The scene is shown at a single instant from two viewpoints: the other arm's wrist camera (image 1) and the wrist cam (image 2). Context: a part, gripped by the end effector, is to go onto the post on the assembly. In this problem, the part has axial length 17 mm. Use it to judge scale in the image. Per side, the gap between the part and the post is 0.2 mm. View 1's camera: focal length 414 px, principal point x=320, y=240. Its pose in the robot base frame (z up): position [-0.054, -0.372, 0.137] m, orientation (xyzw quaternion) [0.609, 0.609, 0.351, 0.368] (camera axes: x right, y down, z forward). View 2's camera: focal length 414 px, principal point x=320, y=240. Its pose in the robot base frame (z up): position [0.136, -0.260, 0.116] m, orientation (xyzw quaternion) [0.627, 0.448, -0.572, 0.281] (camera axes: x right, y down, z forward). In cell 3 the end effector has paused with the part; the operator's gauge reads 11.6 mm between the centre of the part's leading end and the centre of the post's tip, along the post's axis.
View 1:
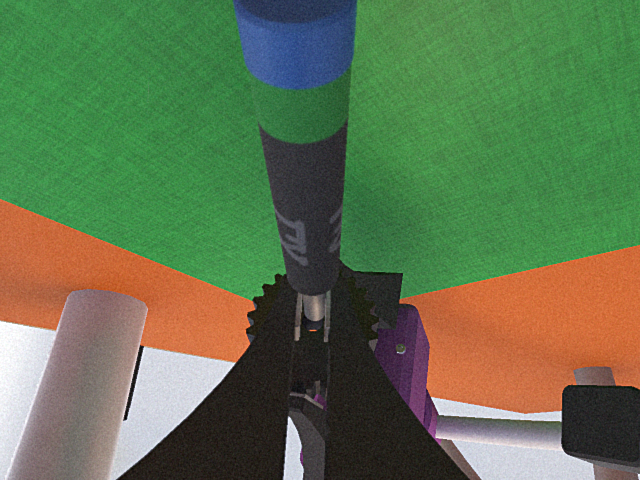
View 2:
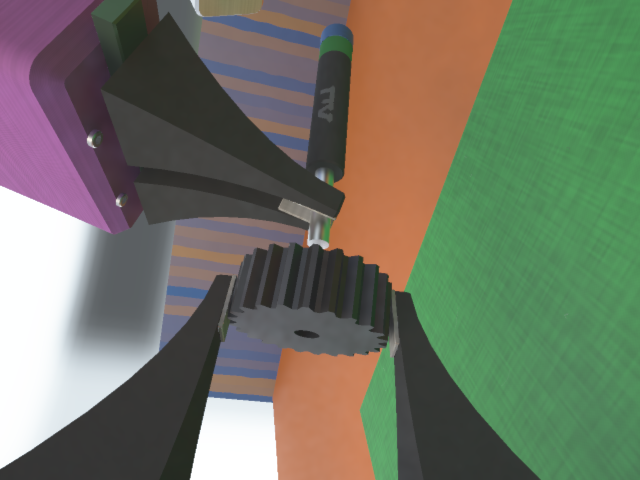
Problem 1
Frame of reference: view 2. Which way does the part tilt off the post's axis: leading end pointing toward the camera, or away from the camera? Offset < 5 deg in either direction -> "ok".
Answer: ok

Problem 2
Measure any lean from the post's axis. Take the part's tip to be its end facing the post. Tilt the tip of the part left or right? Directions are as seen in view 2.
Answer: Left

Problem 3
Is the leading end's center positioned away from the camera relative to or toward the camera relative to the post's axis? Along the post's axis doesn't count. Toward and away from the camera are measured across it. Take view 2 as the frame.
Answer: away
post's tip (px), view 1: x=315, y=310
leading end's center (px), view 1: x=312, y=320
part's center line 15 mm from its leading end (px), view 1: x=313, y=336
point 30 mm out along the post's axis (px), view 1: x=316, y=338
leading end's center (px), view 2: x=315, y=279
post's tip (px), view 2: x=318, y=244
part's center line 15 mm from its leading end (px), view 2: x=308, y=326
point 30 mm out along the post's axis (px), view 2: x=309, y=337
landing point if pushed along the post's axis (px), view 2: x=318, y=246
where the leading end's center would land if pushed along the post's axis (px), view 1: x=311, y=309

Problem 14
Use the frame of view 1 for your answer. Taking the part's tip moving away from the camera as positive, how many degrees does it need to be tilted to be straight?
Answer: -4°

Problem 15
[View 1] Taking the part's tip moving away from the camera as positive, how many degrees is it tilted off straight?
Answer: 4°

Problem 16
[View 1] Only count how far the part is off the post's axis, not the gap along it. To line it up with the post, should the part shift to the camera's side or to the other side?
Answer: the camera's side
